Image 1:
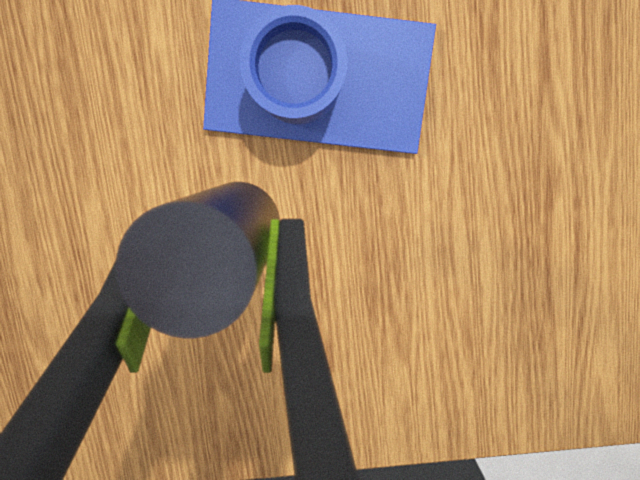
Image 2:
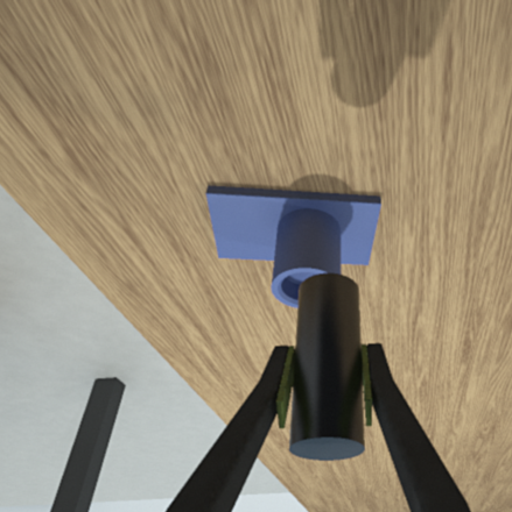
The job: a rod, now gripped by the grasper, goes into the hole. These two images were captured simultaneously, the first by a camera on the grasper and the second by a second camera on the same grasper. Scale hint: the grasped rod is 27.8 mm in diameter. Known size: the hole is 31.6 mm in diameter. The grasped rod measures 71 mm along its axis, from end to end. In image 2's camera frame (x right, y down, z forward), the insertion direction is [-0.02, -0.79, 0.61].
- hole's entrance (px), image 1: (293, 62)
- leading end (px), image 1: (239, 222)
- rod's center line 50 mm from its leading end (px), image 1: (208, 251)
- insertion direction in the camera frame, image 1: [0.00, -0.18, 0.98]
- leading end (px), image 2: (329, 291)
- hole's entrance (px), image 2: (306, 289)
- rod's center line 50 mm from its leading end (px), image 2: (327, 394)
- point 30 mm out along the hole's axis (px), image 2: (304, 331)
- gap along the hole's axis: 43.8 mm
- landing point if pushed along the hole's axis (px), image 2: (329, 222)
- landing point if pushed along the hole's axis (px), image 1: (254, 208)

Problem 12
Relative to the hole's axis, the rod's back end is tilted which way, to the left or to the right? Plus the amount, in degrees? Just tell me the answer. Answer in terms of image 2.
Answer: left, 0.2 deg

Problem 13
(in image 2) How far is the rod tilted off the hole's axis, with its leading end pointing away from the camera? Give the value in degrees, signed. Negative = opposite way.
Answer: -0.3

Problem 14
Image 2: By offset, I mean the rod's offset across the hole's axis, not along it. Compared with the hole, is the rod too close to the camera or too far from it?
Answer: Too close

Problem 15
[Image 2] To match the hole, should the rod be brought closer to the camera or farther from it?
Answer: Farther

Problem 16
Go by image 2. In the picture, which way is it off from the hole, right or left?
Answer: right

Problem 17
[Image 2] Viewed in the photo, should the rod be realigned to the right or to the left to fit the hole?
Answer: Left
